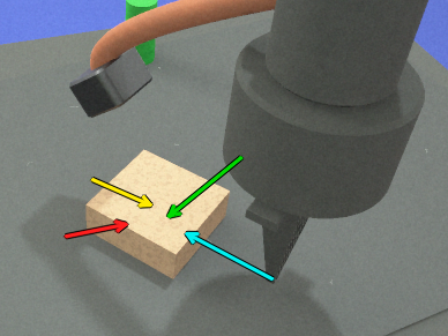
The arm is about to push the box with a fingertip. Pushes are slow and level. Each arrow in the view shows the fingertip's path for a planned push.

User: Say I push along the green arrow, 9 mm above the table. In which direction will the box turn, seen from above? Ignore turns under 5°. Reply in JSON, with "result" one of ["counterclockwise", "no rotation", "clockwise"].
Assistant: {"result": "clockwise"}
